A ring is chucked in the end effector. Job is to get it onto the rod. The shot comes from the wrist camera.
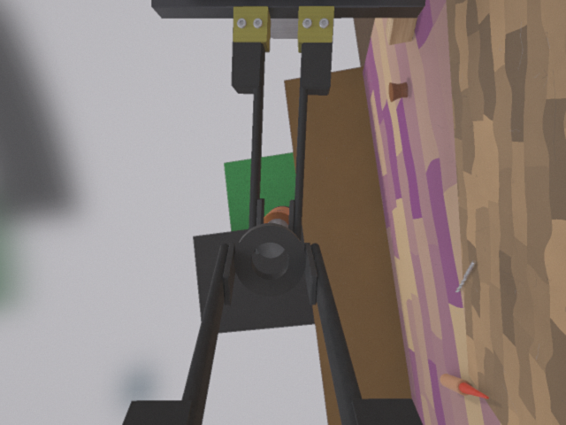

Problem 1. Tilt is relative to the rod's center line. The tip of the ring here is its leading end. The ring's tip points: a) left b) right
a
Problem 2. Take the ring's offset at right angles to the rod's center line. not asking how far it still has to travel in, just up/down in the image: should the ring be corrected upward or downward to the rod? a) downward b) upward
b
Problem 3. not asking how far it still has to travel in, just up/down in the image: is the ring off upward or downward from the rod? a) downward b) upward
a
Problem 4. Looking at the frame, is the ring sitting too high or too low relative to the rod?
Too low
